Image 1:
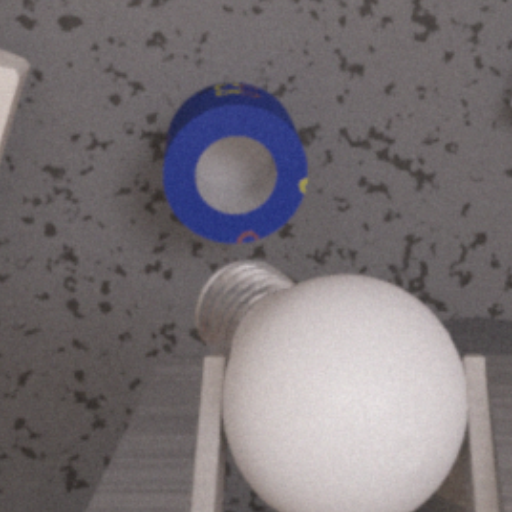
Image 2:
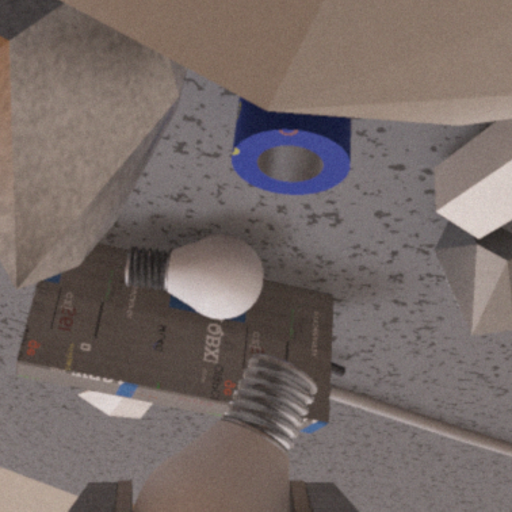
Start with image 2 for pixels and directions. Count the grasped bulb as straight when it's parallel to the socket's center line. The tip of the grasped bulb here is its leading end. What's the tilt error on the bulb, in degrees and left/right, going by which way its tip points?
20° right

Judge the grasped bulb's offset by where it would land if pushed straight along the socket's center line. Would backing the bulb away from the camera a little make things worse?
No

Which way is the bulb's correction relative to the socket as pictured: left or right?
Left
